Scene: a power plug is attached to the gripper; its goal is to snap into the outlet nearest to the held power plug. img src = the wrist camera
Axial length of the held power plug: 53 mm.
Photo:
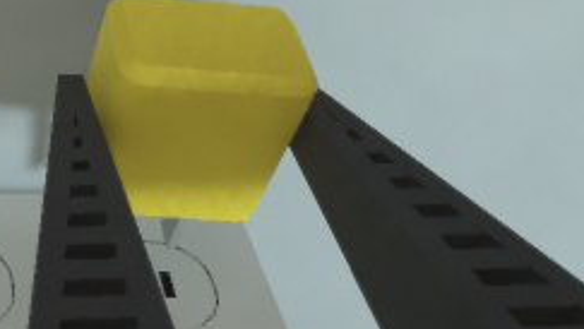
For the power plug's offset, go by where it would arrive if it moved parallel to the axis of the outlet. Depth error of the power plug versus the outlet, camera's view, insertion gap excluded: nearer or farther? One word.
farther
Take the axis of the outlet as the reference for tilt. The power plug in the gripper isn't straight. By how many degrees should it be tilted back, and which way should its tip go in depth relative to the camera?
10°, tip toward the camera
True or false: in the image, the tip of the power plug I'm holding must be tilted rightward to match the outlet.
True
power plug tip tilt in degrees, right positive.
-9
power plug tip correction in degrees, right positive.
9
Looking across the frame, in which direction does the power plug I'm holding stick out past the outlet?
To the left.
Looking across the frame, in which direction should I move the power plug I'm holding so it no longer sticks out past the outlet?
To the right.
